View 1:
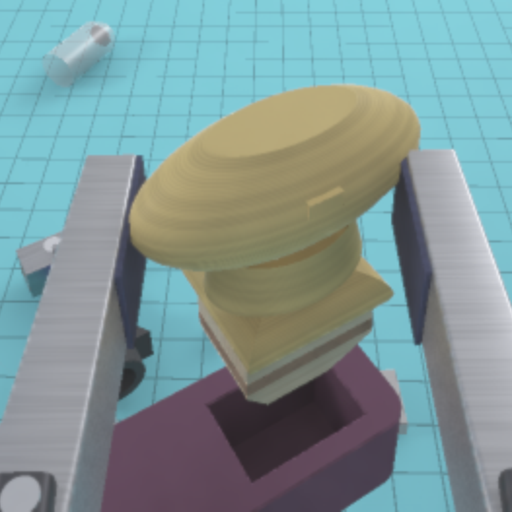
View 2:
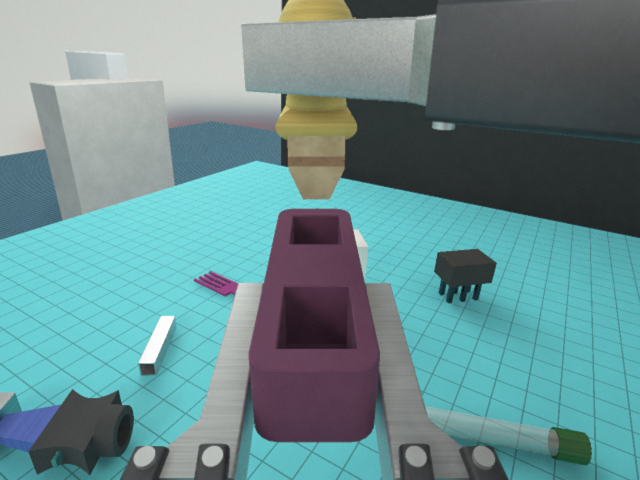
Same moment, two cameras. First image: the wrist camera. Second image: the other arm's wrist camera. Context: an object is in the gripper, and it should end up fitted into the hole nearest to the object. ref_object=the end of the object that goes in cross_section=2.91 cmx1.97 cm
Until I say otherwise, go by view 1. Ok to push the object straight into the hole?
Yes. It's lined up and straight, so slide it straight in.
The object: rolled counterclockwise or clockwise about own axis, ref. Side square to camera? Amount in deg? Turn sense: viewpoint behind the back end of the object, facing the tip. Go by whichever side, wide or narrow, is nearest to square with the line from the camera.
32° counterclockwise
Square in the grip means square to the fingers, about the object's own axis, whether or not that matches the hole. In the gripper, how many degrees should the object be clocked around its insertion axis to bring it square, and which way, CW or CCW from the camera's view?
31° CW
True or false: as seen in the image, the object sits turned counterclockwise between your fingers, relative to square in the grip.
True
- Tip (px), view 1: (285, 368)
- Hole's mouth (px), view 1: (285, 409)
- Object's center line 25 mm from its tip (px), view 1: (284, 291)
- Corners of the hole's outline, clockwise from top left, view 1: (207, 405), (315, 346), (365, 413), (251, 481)
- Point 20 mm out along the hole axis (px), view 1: (285, 355)
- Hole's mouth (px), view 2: (316, 228)
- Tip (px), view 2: (316, 193)
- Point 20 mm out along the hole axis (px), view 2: (316, 182)
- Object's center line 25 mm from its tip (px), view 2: (316, 129)
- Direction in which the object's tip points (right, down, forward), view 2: [0.00, 0.91, 0.42]
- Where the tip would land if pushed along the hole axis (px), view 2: (316, 228)
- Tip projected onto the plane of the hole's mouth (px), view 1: (285, 409)
